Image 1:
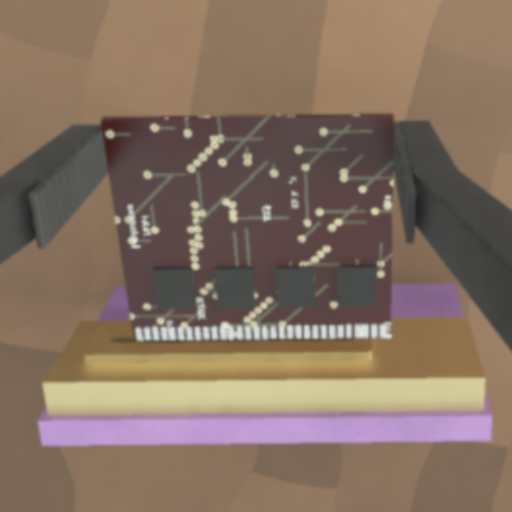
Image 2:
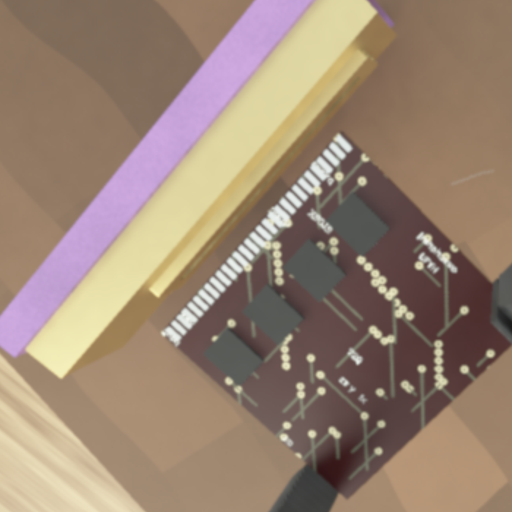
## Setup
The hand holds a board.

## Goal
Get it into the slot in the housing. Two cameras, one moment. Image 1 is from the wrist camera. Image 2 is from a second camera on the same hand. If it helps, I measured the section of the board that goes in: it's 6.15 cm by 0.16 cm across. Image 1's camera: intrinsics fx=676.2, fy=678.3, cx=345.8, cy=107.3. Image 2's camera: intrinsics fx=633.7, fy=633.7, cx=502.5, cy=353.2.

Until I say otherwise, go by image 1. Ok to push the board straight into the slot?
No. Tilt the board's back end 3 degrees farther from the camera, pivoting on its leading end. Shift the board 7.7 mm left and 9.5 mm farther from the camera. Then push it straight in.
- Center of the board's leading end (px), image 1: [262, 337]
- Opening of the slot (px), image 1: [231, 338]
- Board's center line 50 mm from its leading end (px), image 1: [249, 147]
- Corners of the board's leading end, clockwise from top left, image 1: [140, 336], [386, 334], [386, 338], [138, 341]
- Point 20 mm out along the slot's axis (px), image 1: [226, 269]
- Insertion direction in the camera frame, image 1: [0.01, 0.95, 0.30]
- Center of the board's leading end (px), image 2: [248, 236]
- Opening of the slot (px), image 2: [266, 182]
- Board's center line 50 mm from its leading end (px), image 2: [414, 394]
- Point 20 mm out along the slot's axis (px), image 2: [334, 247]
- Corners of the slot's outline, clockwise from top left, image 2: [357, 77], [359, 78], [184, 277], [179, 279]
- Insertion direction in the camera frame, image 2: [-0.70, -0.68, -0.21]
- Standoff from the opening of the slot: 6.1 mm
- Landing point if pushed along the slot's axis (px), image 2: [225, 215]
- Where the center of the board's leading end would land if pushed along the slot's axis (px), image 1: [263, 359]

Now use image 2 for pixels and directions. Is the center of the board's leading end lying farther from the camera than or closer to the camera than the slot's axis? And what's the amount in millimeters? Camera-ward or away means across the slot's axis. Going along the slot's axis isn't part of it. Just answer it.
Closer, 4.8 mm

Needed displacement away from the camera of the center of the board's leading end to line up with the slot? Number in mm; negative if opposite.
4.8

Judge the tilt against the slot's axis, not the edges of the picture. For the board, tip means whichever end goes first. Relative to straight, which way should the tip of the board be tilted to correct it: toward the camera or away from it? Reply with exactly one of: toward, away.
toward

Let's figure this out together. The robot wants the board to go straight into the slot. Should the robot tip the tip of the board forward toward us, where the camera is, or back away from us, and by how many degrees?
Forward toward us, 3 degrees.
